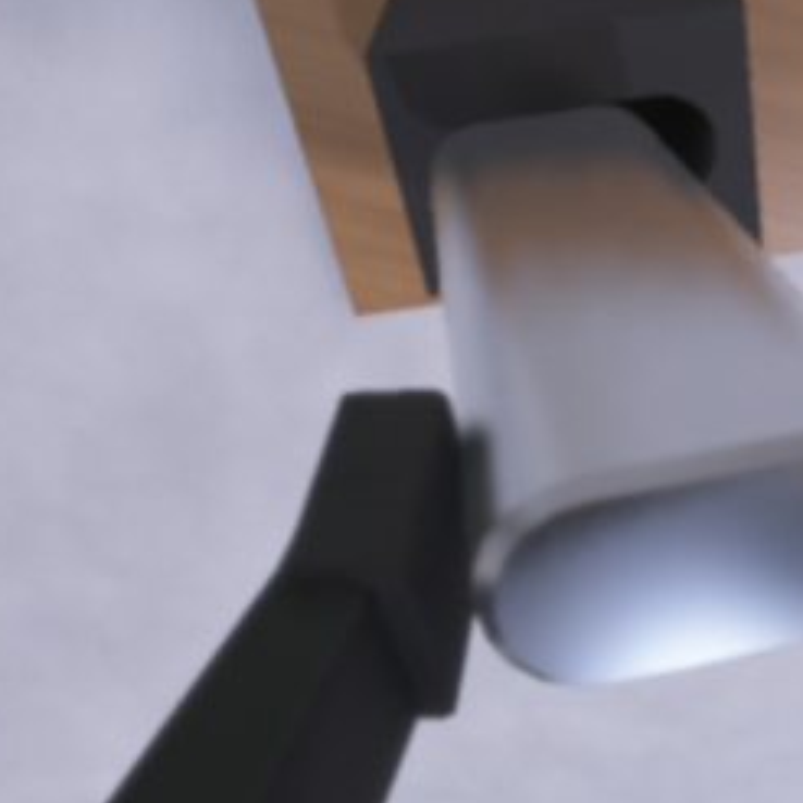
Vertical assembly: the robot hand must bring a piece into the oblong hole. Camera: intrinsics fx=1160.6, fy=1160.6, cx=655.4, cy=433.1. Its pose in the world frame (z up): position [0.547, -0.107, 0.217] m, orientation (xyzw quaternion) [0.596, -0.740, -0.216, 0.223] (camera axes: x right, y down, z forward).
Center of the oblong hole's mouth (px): (607, 157)
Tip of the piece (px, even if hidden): (543, 168)
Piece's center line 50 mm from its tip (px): (596, 278)
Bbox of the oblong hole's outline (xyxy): [497, 94, 717, 216]
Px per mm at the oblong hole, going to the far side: 6.2
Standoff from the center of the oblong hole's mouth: 1.1 cm
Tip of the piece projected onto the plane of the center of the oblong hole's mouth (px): (544, 140)

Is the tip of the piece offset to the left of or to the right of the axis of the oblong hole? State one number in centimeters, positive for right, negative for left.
-1.0

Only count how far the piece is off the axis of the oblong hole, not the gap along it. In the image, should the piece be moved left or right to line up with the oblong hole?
Right

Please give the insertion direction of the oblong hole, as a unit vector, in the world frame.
[0.00, 0.00, -1.00]

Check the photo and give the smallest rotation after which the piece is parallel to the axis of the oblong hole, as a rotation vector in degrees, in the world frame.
[-9, -8, 0]

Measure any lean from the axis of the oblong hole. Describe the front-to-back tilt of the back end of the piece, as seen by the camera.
Leaning toward the camera

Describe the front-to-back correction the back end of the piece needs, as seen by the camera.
Leaning away from the camera

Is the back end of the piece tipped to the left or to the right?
right

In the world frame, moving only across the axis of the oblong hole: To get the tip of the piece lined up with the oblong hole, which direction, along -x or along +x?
-x

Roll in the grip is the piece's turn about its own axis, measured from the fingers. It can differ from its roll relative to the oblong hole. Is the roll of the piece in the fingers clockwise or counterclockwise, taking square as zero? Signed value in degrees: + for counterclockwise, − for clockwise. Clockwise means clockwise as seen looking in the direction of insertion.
2

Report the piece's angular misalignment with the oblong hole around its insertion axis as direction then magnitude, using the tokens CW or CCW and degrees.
CW 2

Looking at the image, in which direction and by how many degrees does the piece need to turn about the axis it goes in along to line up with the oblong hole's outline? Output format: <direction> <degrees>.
counterclockwise 2

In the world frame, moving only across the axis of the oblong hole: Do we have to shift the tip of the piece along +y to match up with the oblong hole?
No

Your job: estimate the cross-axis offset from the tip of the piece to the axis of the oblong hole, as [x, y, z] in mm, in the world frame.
[-4.9, -8.8, 0.0]

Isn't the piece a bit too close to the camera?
Yes

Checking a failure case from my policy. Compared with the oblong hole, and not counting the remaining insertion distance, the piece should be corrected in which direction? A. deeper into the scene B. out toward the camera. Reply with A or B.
A
